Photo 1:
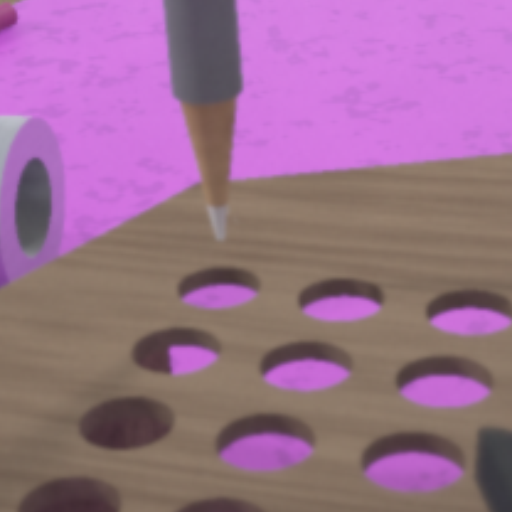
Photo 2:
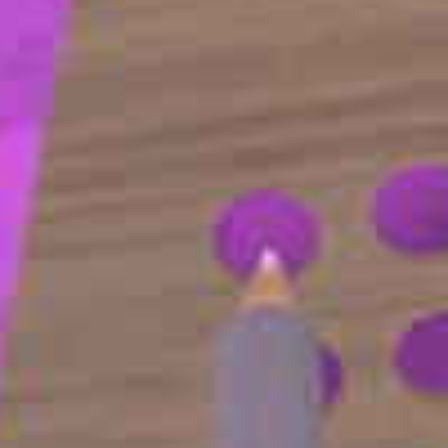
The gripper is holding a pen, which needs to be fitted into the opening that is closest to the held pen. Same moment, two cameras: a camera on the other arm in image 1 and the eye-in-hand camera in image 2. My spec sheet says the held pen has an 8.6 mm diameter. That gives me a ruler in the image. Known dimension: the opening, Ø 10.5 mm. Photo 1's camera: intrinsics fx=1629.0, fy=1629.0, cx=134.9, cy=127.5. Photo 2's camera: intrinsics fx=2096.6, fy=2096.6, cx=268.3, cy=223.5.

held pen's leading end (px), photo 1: x=220, y=238
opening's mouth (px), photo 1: x=218, y=286
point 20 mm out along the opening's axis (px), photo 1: x=205, y=137
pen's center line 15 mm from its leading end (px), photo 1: x=210, y=126
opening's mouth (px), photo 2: x=266, y=240
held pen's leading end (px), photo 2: x=269, y=255
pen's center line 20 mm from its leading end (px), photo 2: x=269, y=350
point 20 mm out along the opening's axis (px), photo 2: x=266, y=329
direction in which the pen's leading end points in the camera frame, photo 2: [0.00, -0.39, 0.92]
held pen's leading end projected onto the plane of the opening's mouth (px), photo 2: x=269, y=230
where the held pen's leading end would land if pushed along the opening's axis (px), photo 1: x=224, y=283
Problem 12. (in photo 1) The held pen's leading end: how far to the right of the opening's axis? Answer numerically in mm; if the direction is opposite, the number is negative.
0.8
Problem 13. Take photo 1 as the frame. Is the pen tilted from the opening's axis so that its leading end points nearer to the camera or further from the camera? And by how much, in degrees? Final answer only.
0°
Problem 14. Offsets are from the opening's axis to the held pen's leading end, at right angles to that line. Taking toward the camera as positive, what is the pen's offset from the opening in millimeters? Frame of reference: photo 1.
-0.8 mm
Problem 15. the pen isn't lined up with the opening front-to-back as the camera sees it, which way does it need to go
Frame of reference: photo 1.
forward, toward the camera
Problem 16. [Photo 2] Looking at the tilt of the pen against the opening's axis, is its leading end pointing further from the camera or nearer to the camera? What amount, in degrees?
0°
